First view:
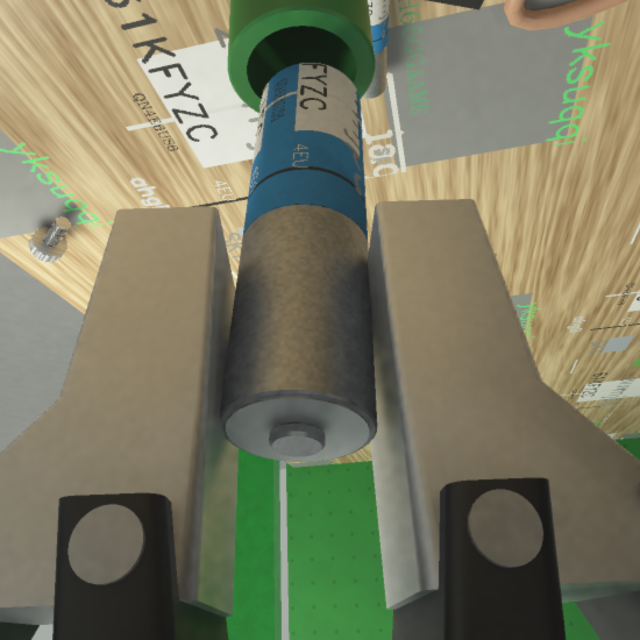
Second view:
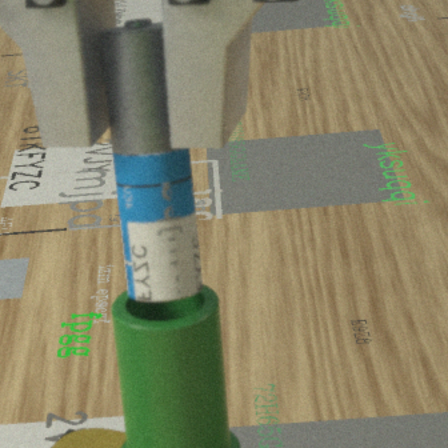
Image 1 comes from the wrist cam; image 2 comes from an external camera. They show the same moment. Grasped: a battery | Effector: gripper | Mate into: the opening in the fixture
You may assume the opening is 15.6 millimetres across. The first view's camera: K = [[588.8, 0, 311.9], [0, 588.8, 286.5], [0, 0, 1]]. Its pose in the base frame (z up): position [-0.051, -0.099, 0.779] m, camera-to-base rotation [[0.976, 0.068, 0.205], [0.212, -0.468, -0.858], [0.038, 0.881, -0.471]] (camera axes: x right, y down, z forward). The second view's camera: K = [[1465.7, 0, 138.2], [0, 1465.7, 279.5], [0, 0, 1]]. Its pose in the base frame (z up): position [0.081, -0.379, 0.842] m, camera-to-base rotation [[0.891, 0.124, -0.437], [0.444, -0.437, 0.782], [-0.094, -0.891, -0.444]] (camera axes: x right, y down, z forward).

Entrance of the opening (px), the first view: (301, 72)
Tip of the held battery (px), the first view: (310, 107)
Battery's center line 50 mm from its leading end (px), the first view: (297, 433)
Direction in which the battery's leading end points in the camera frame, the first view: [0.02, -0.78, 0.63]
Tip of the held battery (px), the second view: (165, 291)
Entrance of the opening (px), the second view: (165, 302)
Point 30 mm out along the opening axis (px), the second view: (150, 157)
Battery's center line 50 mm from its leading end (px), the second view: (138, 27)
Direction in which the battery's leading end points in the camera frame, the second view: [0.10, 0.96, 0.26]
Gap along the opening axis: 3.8 mm
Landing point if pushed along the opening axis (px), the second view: (167, 309)
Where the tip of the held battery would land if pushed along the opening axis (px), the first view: (309, 88)
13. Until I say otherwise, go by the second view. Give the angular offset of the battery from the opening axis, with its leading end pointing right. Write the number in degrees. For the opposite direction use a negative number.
0
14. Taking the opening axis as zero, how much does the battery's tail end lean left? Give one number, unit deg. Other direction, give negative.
0
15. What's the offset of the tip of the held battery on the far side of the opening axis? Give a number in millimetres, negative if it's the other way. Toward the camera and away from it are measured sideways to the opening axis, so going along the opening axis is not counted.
-3.0
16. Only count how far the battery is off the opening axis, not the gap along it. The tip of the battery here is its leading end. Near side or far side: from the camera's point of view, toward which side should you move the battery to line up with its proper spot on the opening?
Far side
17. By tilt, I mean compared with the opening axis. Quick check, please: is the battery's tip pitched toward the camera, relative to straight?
Yes
